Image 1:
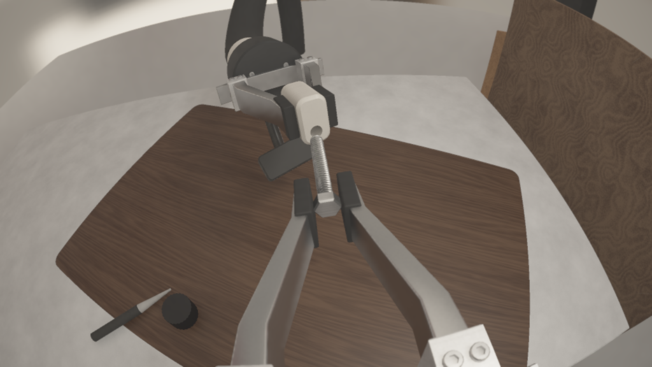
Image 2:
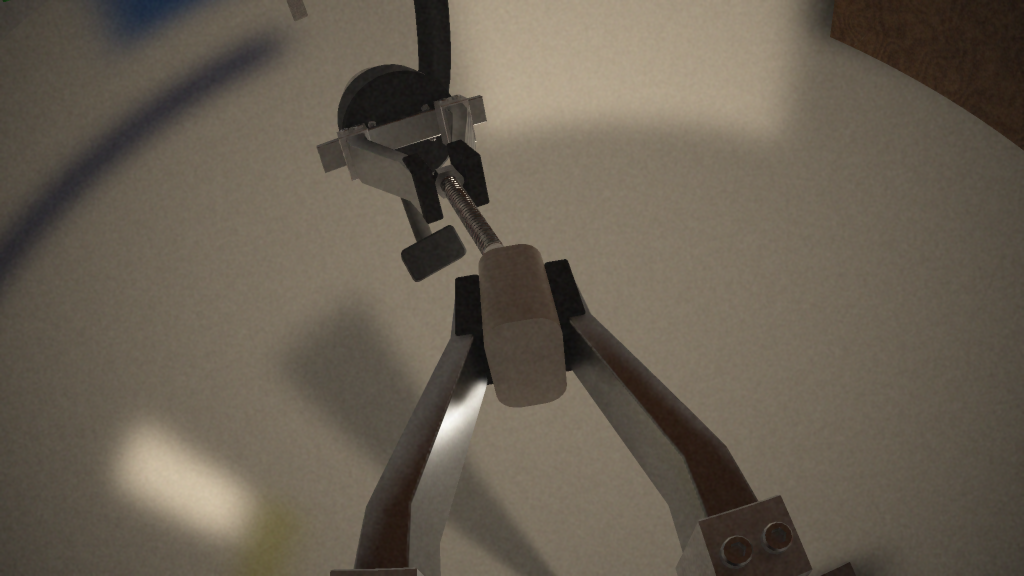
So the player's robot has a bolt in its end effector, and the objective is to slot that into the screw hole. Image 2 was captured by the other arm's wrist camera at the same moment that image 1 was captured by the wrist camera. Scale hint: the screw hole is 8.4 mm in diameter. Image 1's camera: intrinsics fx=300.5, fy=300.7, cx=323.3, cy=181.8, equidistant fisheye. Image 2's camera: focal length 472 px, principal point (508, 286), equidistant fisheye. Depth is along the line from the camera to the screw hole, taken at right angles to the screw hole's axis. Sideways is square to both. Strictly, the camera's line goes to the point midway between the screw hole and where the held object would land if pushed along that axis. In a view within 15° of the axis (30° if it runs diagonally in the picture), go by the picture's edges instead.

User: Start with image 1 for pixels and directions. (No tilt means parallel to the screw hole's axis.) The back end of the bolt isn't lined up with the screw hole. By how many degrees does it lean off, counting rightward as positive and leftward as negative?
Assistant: -19°
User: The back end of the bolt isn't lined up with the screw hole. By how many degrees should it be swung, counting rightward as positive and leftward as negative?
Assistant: +19°
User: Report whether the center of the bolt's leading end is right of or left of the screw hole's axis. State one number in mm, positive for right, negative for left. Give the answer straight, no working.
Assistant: -4
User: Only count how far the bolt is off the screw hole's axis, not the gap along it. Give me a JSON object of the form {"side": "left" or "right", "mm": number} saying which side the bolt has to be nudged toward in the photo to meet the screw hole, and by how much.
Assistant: {"side": "right", "mm": 4}
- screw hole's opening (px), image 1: (316, 131)
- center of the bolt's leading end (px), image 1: (316, 140)
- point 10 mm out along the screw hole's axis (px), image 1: (322, 137)
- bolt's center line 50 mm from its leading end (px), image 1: (326, 201)
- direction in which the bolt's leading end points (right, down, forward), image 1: [-0.12, -0.70, 0.71]
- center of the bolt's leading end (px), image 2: (494, 251)
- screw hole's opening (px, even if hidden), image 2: (510, 267)
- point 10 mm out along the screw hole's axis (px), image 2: (507, 250)
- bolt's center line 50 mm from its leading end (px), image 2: (449, 183)
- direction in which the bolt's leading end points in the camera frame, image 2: [0.40, 0.62, -0.68]
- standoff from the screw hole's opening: 11 mm
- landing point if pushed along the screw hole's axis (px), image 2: (496, 271)
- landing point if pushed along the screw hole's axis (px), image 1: (309, 132)
